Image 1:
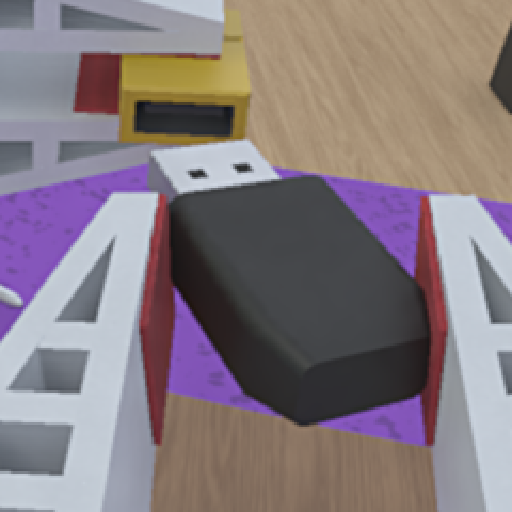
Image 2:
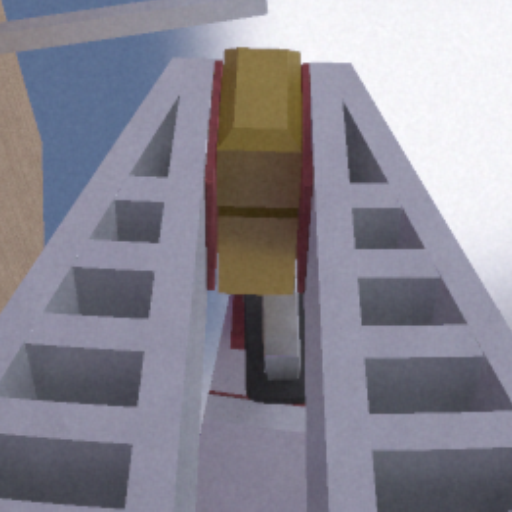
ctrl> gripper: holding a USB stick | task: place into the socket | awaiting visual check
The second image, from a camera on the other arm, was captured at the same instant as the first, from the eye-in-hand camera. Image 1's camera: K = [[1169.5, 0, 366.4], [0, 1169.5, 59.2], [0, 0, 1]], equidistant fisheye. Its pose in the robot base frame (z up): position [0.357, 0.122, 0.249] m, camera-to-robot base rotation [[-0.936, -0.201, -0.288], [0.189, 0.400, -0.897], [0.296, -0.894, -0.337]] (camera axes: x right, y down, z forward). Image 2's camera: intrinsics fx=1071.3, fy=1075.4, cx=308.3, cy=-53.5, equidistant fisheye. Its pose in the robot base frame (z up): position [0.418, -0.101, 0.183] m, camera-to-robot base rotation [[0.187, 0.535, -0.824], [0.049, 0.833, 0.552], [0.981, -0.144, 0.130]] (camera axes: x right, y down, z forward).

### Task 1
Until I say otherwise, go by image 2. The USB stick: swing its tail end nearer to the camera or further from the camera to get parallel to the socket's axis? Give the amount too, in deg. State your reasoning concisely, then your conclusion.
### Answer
Tip at (280, 311)
30 mm back along its center line: (282, 371)
If it were straight, that would be at (274, 434)
The difference has a component of 57.1 px further from the camera
At about 5.5 px/mm, that's 57.1 / 5.5 = 10.4 mm
Its tail end leans asin(10.4 / 30) = 20° that way, so its tip points nearer to the camera
Answer: 20° nearer

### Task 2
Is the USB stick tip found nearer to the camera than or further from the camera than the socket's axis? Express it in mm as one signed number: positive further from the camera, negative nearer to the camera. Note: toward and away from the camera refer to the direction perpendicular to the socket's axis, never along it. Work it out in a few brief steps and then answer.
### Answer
Image 2: tip at (280, 311), socket at (257, 244)
Image 1: tip at (197, 161), socket at (183, 119)
Let g be the gap along the axis, d the offset away from image 2's camera, and s the offset to the right in image 2
s ≈ 3.1 mm
In image 2 it looks 8.4 mm out along the axis: 0.66 g - 0.75 d + 0.01 s = 8.4
In image 1 it looks 1.3 mm across the axis (right is positive): 1.0 d + 0.09 s = 1.3
Solving: g = 13.8 mm, d = 1.0 mm
Answer: +1.0

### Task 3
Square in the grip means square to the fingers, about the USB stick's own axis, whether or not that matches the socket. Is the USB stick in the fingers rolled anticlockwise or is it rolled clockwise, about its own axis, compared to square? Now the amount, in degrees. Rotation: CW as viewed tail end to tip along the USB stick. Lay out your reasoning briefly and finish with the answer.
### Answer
Across its tip, its midline runs from (262, 311) to (298, 310)
Square in the fingers, that would run from (262, 309) to (298, 313)
So it's rolled about 9° clockwise
Answer: 9° clockwise

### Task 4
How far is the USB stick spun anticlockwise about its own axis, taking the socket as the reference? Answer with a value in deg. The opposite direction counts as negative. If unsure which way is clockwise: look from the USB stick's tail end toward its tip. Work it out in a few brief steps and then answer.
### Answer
Across its tip, its midline runs from (262, 311) to (298, 310)
Matched to the socket, that would run from (262, 311) to (298, 311)
So it's rolled about 2° clockwise
Answer: -2

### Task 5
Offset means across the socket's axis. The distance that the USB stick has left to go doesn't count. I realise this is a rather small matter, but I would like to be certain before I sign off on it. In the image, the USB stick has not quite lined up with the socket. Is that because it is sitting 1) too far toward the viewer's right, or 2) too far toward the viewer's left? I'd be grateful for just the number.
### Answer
1

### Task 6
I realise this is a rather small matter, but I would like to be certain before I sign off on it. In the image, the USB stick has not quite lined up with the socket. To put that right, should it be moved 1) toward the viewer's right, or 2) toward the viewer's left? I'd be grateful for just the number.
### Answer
2

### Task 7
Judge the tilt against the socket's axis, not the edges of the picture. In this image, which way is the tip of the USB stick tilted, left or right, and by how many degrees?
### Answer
Left, 2 degrees

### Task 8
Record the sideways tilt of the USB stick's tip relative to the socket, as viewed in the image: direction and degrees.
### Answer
Left, 2°
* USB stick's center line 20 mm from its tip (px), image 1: (276, 265)
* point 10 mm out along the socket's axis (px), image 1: (186, 165)
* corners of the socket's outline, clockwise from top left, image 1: (134, 99), (235, 104), (232, 137), (132, 133)
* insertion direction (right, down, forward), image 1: [-0.16, -0.49, 0.86]
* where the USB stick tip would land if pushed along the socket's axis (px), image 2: (284, 239)
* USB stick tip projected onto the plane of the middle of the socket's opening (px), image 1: (193, 97)
